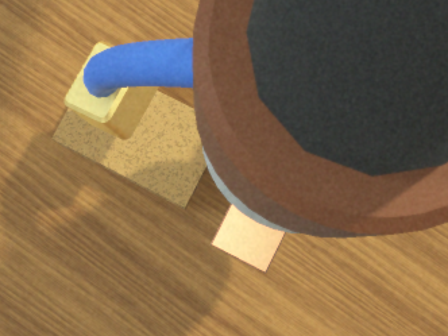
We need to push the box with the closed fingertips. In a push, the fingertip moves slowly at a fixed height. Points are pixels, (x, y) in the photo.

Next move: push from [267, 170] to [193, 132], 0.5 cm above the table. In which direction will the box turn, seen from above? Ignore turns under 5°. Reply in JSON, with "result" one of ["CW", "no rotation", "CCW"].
{"result": "CCW"}

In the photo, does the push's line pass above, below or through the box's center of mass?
Above it
